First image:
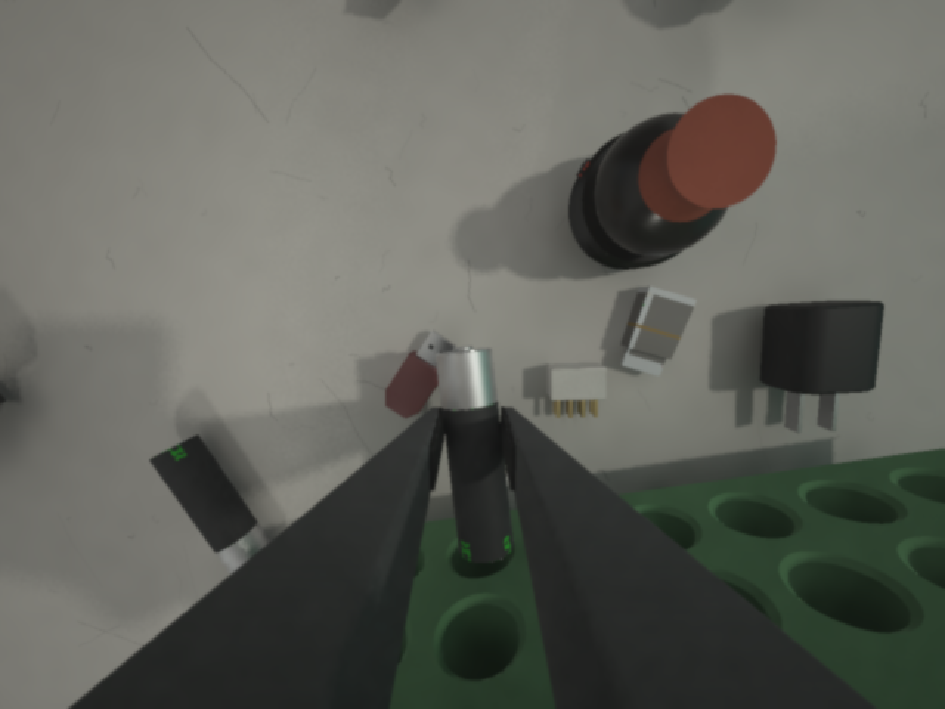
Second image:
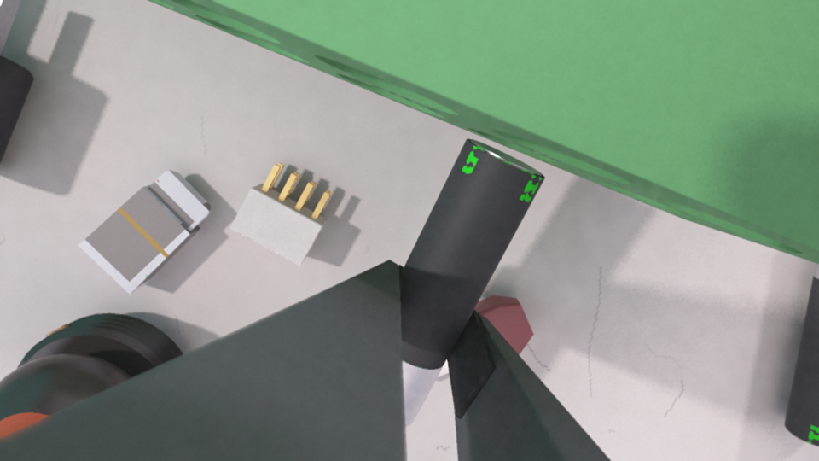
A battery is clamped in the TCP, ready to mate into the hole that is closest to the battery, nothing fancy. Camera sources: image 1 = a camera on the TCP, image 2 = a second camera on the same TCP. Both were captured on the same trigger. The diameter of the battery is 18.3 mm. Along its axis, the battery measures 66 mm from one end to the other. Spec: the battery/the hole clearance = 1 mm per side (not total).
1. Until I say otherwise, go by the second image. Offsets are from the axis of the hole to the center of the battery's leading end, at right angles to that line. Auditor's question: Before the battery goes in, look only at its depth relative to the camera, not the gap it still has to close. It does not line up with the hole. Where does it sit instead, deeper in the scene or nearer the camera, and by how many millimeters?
Nearer the camera, 2 mm
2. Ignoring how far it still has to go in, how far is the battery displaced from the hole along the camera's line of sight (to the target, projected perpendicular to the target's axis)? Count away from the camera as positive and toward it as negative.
-2 mm
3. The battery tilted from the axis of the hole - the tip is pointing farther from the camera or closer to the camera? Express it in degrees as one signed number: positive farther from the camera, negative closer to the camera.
-5
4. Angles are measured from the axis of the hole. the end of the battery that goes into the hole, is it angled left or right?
right
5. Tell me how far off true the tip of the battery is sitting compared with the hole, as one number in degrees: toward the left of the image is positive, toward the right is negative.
-4°
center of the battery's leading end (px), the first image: [486, 546]
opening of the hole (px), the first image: [480, 550]
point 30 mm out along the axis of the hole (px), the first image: [464, 468]
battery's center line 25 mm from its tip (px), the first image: [477, 472]
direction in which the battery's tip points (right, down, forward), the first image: [0.12, 0.99, 0.05]
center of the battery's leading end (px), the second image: [506, 156]
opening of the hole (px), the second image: [520, 149]
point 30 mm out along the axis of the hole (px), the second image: [465, 276]
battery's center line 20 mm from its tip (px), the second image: [463, 239]
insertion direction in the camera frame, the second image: [0.37, -0.91, -0.17]
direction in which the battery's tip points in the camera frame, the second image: [0.42, -0.87, -0.26]
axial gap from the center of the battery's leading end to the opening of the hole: 3 mm
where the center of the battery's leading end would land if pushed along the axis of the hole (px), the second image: [511, 145]
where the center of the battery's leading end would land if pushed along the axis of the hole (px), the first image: [487, 553]
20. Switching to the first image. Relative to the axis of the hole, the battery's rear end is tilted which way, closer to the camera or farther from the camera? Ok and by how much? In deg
5° farther
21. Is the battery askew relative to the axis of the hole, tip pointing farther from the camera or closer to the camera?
closer
